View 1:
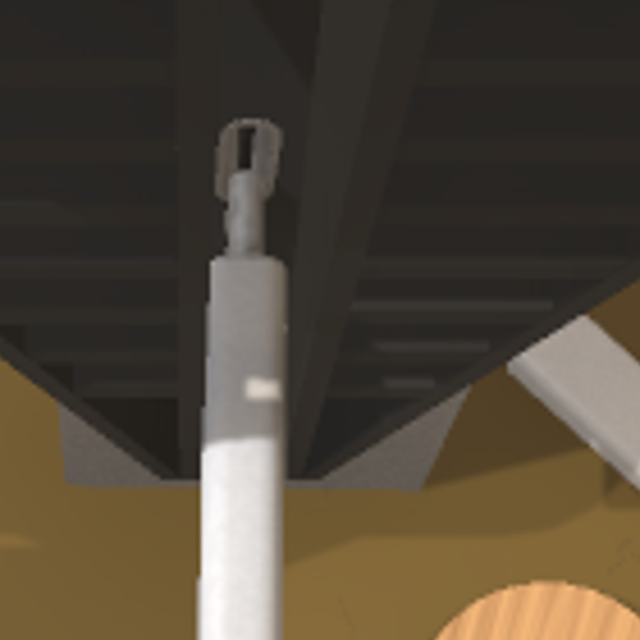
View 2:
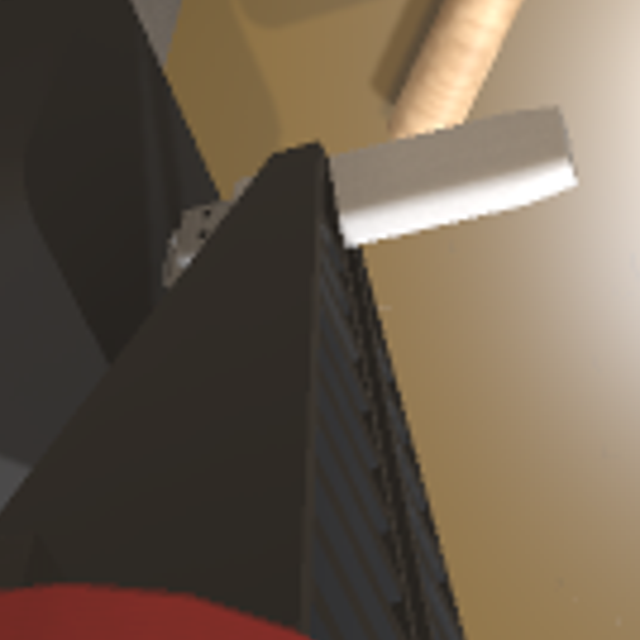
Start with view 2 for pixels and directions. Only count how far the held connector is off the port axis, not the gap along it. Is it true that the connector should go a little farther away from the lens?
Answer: No
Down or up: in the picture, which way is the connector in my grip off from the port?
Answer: up
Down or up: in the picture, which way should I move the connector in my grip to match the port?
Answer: down
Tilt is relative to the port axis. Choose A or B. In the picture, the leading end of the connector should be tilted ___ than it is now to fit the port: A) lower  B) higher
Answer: A
